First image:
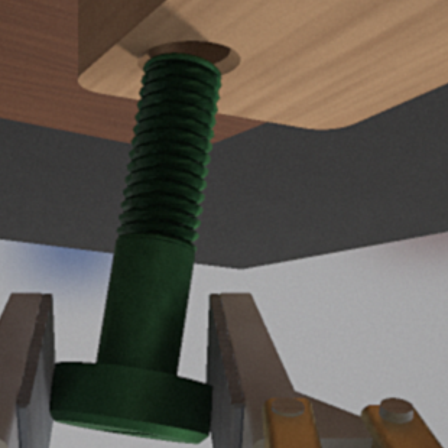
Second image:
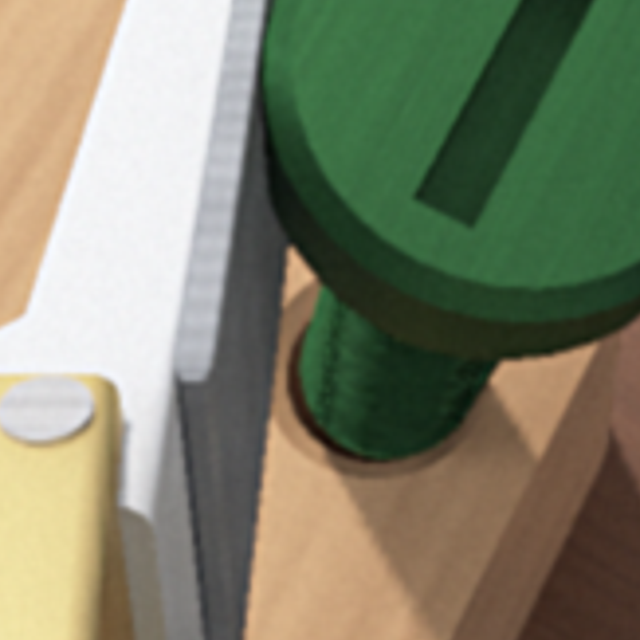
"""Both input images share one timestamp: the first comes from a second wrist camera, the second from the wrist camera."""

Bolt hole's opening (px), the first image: (188, 61)
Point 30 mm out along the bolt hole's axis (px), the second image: (358, 240)
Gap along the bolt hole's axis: 2.2 mm
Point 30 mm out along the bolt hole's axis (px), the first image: (189, 211)
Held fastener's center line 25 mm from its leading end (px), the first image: (164, 191)

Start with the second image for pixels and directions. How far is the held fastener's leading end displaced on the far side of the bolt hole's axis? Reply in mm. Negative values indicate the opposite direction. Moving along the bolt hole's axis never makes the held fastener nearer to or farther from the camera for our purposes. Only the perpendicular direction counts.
-1.6

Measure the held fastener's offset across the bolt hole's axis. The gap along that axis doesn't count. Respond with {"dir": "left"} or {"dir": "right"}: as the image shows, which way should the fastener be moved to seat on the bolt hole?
{"dir": "left"}

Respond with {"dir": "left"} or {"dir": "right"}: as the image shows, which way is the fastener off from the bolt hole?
{"dir": "right"}

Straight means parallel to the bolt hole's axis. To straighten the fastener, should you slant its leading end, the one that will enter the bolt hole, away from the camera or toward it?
toward

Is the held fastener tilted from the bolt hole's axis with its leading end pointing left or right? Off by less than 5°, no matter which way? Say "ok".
Left

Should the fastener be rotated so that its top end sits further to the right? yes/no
no
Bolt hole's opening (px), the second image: (377, 367)
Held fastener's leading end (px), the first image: (183, 70)
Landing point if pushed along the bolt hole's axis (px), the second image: (390, 382)
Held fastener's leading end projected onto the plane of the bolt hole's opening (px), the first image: (183, 59)
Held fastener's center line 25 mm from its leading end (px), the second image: (424, 292)
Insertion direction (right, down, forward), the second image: [-0.01, 0.40, 0.92]
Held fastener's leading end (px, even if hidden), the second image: (389, 374)
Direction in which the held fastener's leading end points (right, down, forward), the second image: [-0.17, 0.33, 0.93]

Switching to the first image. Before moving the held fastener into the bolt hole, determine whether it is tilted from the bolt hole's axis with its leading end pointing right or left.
Right

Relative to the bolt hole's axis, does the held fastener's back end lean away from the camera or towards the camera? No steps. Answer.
Towards

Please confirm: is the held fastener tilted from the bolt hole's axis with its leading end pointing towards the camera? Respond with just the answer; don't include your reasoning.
No
